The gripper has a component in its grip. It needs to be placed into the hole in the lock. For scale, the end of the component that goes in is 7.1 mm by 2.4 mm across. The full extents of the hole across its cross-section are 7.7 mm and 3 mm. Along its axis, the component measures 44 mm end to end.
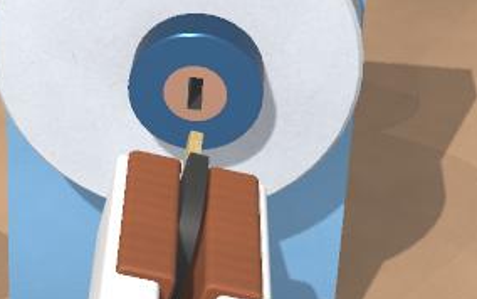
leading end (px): (194, 138)
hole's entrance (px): (195, 93)
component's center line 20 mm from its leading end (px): (185, 198)
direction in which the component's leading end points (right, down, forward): [0.08, -0.35, 0.93]
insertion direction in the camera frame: [0.08, -0.36, 0.93]
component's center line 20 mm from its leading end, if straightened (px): (185, 200)
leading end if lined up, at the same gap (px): (191, 122)
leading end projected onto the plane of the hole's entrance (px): (198, 109)
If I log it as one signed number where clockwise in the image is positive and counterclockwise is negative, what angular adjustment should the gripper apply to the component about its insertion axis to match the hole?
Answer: -11°
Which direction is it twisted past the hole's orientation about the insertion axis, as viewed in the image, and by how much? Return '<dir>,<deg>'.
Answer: clockwise,11
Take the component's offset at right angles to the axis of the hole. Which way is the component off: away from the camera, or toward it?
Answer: away
